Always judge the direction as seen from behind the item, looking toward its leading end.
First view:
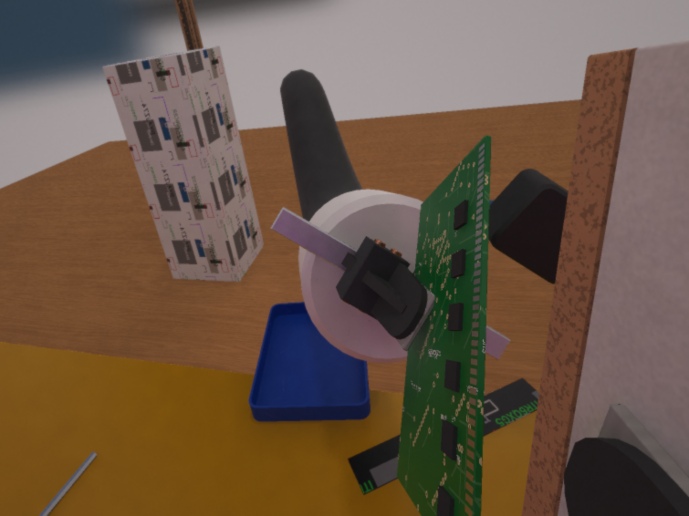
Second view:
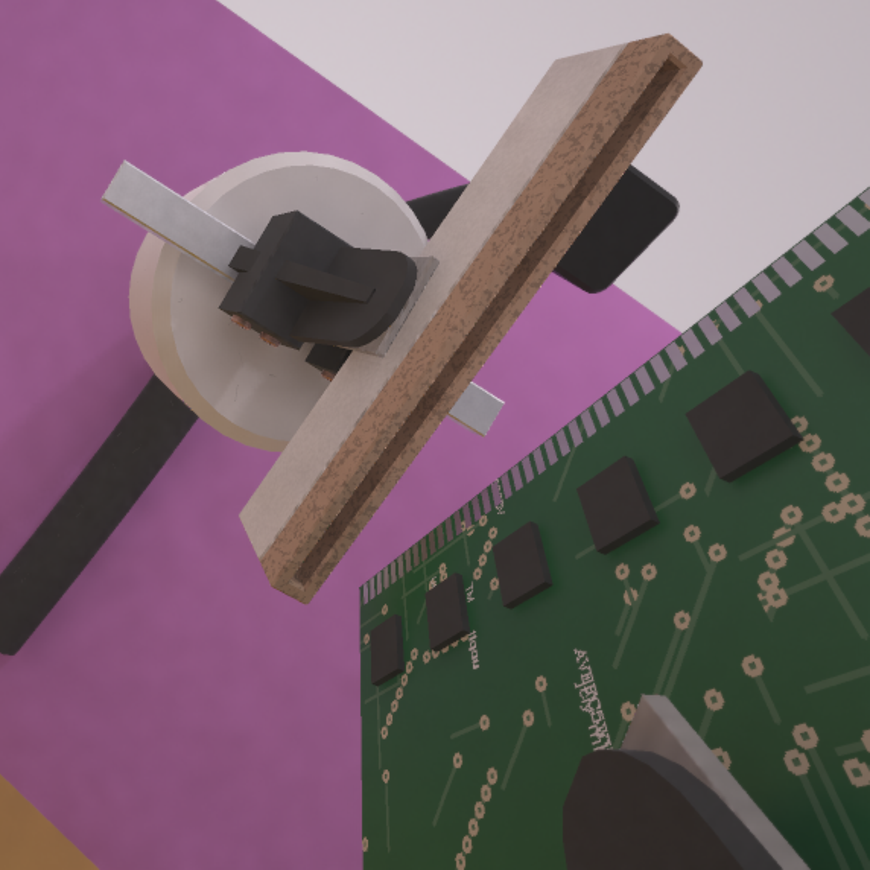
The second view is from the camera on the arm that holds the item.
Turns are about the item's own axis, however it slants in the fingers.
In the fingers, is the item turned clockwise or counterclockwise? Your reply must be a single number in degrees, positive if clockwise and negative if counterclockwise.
+17
